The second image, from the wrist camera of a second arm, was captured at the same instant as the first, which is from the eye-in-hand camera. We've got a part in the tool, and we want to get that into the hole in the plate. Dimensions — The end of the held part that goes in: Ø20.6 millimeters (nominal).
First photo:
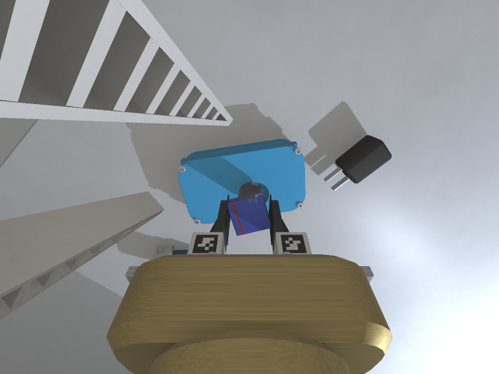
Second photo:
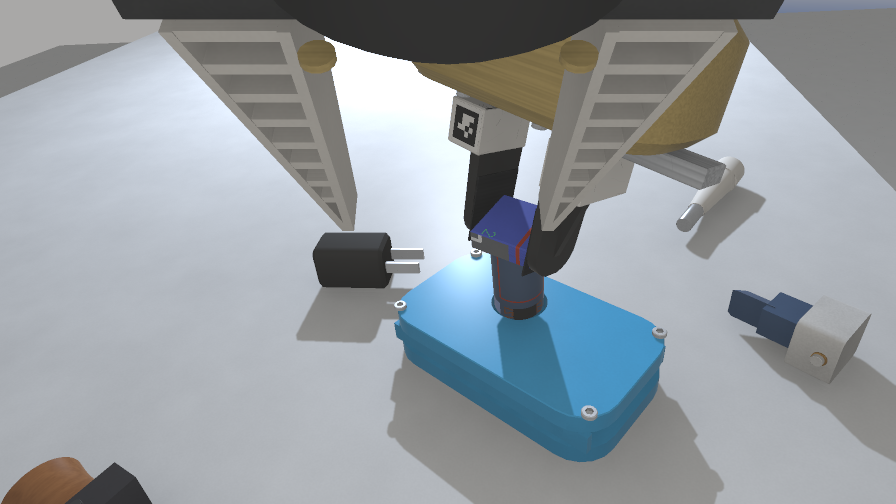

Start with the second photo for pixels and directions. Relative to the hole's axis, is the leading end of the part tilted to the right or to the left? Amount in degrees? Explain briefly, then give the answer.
Leading end at (519, 303)
30 mm back along its center line: (516, 252)
If it were straight, that would be at (518, 244)
The difference has a component of 1.2 px to the left
At about 2.59 px/mm, that's 1.2 / 2.59 = 0.5 mm
Its back end leans asin(0.5 / 30) = 1° that way, so its leading end points to the right
Final answer: right, 1°

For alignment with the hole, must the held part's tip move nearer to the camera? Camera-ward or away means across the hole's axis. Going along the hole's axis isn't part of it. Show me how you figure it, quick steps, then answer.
The second photo: leading end at (519, 303), hole at (519, 301)
The first photo: leading end at (251, 192), hole at (255, 195)
Let g be the gap along the axis, d the offset away from the second photo's camera, and s the offset to the right in the second photo
s ≈ -0.1 mm
In the second photo it looks -1.0 mm out along the axis: 0.78 g + 0.63 d = -1.0
In the first photo it looks -3.3 mm across the axis (right is positive): 0.56 d - 0.83 s = -3.3
Solving: g = 3.6 mm, d = -6.0 mm
Final answer: no

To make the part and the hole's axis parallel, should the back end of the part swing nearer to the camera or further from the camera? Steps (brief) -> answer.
If it were straight, the part would be seen about 51° from end-on
It's seen about 41° from end-on
Its back end leans 51 - 41 = 10° nearer to the camera, so its leading end points further from the camera
Final answer: further

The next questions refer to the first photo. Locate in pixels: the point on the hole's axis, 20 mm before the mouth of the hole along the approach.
(258, 207)

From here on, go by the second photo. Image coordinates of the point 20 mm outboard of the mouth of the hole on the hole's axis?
(518, 263)

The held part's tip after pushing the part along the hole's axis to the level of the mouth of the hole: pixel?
(519, 310)

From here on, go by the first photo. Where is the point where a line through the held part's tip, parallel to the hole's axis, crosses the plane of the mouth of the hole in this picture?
(250, 191)
